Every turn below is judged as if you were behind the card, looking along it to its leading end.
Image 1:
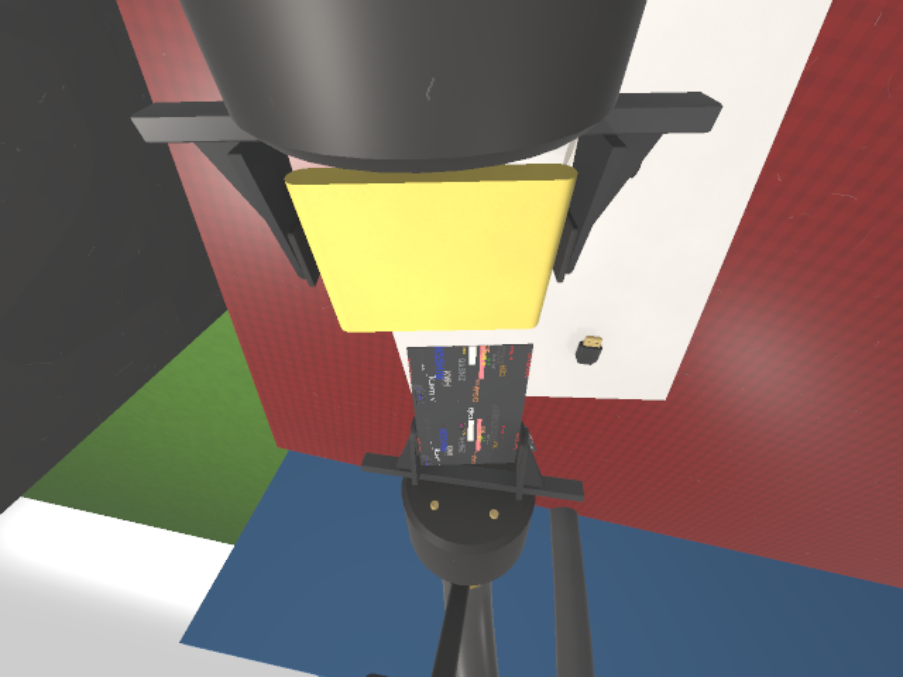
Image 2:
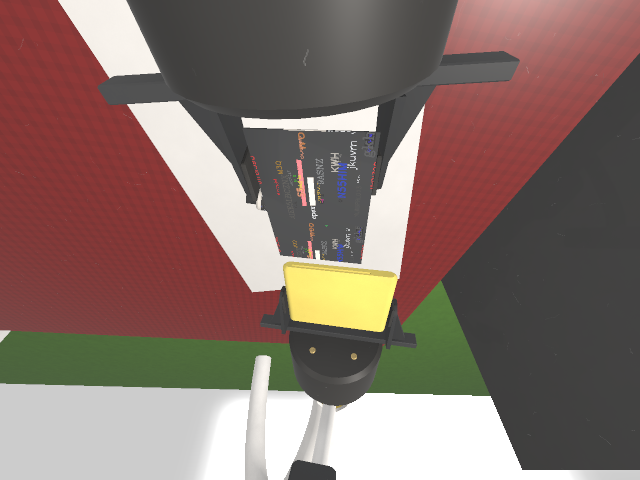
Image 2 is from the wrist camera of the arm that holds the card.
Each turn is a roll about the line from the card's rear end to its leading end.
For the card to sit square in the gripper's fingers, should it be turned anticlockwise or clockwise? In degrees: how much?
10° anticlockwise

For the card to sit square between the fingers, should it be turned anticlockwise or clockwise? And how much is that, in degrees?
10° anticlockwise

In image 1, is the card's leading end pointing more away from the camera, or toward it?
toward

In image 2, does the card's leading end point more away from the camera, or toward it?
away
